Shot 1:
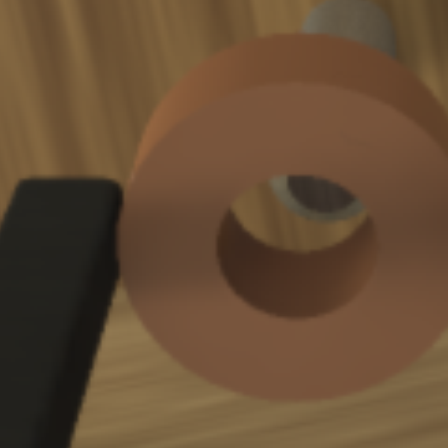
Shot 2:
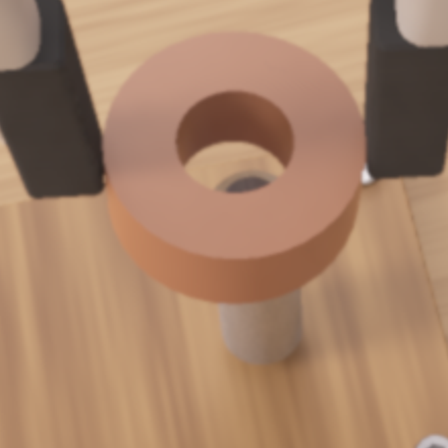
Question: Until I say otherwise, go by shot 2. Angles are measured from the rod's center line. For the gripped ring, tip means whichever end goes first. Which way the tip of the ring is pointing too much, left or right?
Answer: It points too much to the left.
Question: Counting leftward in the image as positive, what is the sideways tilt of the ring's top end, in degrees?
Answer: -3°
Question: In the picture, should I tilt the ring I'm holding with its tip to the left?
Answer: No
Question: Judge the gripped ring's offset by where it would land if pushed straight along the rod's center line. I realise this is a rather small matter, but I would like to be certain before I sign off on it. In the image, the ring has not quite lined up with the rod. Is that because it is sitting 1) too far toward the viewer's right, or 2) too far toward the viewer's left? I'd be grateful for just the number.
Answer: 2
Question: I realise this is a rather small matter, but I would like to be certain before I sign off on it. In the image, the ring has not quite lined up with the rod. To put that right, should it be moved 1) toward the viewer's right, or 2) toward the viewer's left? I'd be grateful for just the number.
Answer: 1
